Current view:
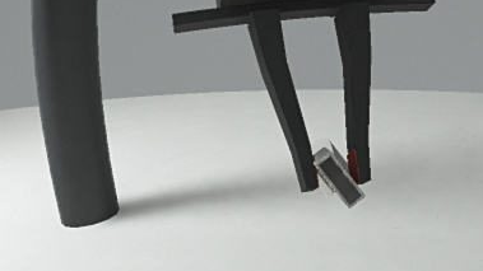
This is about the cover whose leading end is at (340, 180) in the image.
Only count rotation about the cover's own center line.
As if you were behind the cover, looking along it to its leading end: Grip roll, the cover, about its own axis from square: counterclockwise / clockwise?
Clockwise
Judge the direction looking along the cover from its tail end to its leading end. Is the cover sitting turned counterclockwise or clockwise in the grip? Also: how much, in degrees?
Clockwise, 32 degrees
